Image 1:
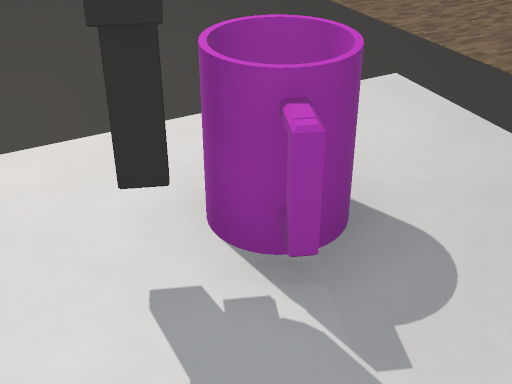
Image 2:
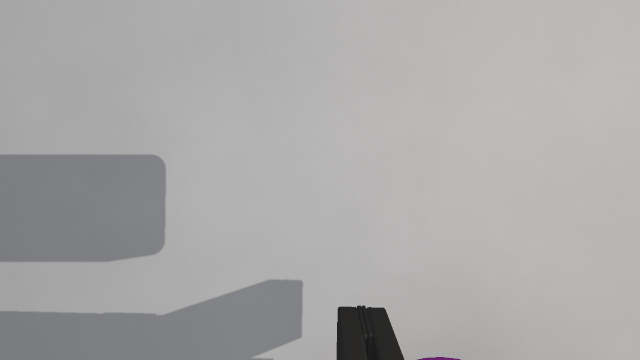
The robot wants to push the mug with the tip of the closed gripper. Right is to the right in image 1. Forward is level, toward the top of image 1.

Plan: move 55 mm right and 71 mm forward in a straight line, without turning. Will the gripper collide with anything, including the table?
Yes.
